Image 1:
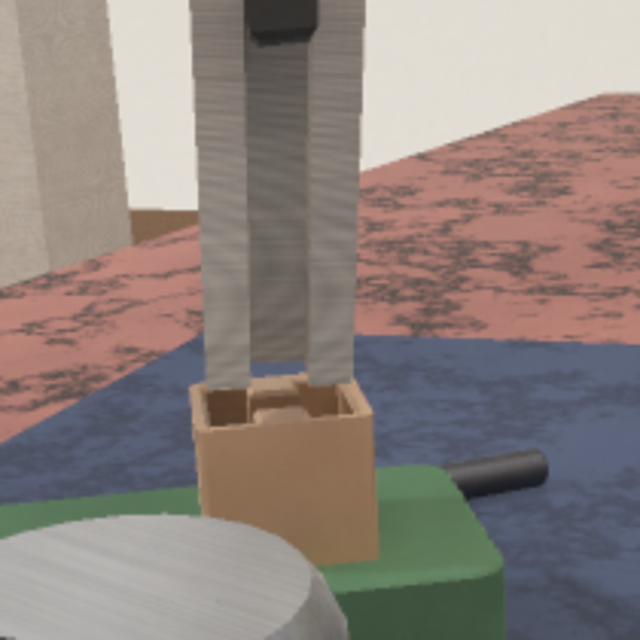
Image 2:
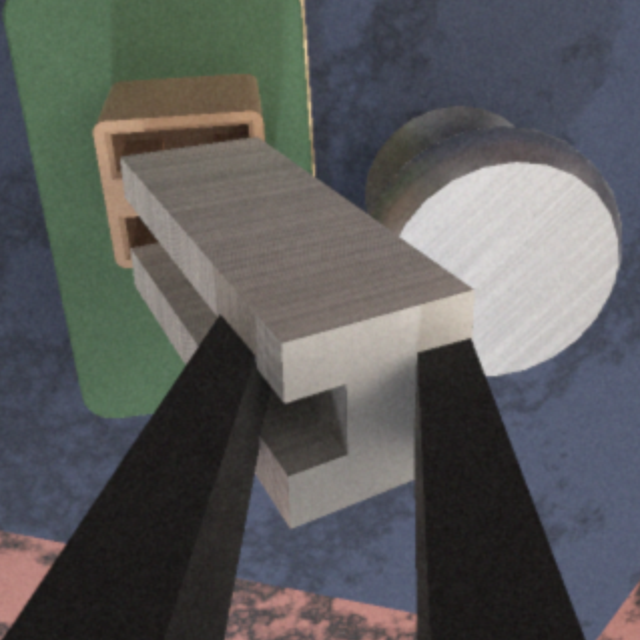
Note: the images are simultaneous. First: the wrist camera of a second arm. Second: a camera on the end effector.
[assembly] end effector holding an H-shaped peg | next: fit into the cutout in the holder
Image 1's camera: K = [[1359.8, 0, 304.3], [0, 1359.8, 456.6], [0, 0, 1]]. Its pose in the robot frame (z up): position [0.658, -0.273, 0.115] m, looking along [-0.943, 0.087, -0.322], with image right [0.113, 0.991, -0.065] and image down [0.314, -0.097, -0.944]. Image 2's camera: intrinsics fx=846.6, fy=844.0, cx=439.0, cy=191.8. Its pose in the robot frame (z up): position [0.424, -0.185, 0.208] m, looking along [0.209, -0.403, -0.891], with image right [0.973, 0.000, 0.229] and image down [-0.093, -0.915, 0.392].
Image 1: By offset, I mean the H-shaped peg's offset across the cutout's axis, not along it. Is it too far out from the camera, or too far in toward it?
Too far in toward the camera, 2.0 mm.

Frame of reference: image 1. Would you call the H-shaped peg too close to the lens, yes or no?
Yes

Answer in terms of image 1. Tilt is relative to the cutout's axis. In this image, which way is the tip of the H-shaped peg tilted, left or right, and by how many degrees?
Left, 3.2 degrees

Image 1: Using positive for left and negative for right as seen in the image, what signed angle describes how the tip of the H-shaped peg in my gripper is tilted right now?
3.2°

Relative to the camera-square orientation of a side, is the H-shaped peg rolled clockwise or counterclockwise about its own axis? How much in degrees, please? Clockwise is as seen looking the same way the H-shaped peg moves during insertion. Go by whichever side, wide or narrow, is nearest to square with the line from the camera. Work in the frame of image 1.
3.4 deg counterclockwise

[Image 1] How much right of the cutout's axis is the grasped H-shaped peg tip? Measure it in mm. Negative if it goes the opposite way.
0.4

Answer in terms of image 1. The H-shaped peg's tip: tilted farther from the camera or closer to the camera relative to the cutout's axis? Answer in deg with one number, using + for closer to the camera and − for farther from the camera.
-19.0

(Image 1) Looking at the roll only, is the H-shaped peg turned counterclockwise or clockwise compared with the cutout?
Clockwise
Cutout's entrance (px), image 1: (276, 398)
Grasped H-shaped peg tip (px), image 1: (275, 346)
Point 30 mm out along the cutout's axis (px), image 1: (265, 241)
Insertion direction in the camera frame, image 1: [0.06, 0.94, 0.32]
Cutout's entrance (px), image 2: (188, 191)
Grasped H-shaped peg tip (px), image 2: (197, 210)
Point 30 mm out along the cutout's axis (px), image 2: (182, 258)
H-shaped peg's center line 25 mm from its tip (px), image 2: (242, 258)
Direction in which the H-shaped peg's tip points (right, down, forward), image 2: [-0.54, -0.31, 0.78]
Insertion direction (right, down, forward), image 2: [-0.23, -0.39, 0.89]
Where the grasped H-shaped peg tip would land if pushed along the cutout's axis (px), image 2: (198, 189)
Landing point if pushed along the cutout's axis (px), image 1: (279, 401)

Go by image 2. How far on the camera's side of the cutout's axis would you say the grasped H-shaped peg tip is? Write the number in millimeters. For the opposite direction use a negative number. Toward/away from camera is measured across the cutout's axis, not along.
0.6

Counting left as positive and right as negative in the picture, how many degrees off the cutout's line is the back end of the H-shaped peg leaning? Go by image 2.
-18.5°

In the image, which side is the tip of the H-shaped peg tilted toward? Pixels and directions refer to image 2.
Left
